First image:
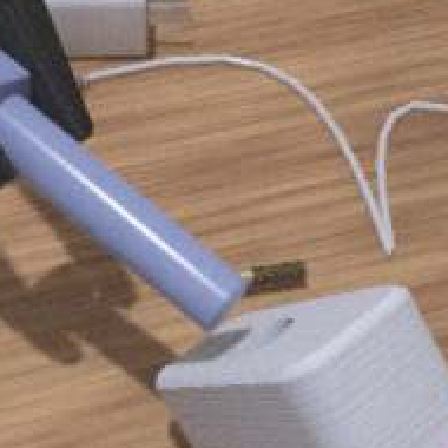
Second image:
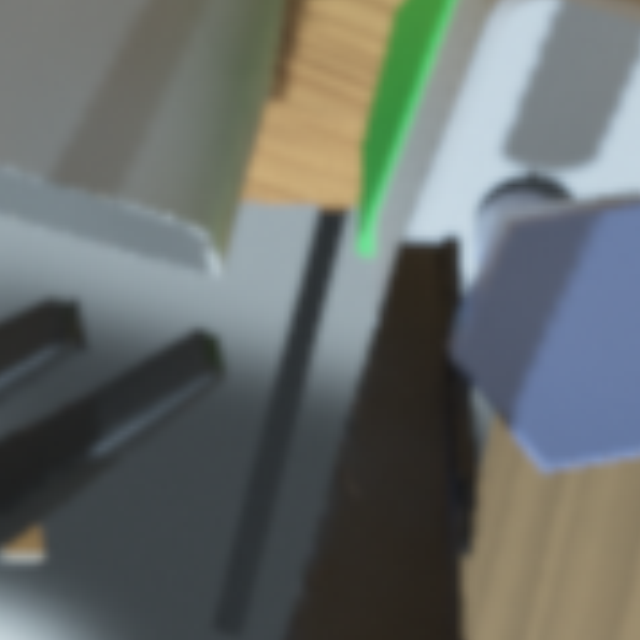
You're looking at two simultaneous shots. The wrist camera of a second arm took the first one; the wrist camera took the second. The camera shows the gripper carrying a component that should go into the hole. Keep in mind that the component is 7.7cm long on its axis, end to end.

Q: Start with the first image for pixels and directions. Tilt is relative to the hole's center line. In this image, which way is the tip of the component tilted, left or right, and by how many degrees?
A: Right, 20 degrees
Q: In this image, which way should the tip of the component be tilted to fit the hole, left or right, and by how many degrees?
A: Left, 20 degrees
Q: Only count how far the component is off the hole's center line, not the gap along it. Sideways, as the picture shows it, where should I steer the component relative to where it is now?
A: Further right
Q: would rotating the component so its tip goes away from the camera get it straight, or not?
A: yes
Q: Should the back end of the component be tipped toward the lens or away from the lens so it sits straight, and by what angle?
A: Toward the lens, 19°
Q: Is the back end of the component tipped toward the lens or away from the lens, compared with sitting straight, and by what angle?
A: Away from the lens, 19°
